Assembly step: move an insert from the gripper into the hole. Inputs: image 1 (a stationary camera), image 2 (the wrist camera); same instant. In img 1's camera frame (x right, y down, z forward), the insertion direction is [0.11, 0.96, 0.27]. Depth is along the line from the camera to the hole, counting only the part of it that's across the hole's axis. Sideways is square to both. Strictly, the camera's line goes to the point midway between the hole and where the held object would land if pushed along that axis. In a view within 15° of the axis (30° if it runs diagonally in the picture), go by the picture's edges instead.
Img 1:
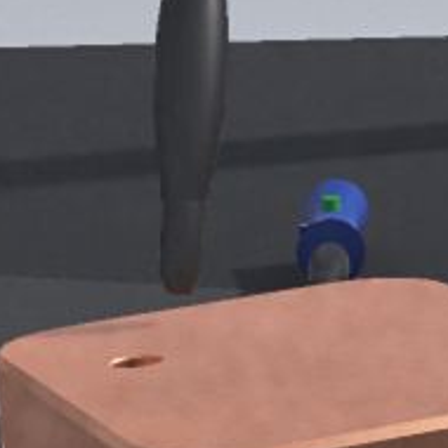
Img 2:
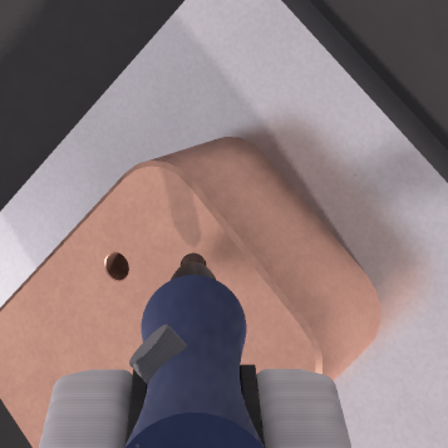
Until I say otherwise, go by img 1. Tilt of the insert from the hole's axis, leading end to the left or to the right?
left

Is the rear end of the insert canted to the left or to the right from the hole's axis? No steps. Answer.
right

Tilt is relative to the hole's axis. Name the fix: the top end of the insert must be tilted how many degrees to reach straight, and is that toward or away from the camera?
29 degrees toward the camera

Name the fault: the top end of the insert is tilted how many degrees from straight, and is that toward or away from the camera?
29 degrees away from the camera

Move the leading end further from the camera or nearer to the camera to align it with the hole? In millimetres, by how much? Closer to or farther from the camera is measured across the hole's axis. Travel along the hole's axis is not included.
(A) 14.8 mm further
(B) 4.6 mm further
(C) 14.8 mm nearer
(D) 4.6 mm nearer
C

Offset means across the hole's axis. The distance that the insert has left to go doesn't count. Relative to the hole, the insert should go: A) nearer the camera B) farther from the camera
A

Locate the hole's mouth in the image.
(135, 361)

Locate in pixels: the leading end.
(179, 291)

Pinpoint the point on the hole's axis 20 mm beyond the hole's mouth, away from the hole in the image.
(109, 118)

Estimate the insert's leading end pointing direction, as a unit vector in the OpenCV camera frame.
[-0.05, 0.97, -0.22]

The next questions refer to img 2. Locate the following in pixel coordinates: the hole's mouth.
(116, 266)

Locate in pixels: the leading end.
(193, 264)

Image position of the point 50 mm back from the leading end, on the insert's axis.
(194, 371)

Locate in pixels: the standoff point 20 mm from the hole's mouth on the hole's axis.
(35, 304)

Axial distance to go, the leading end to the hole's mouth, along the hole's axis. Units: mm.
2.7 mm

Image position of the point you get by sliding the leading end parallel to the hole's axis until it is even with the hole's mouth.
(202, 259)

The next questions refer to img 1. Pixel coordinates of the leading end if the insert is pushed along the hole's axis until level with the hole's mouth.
(182, 321)
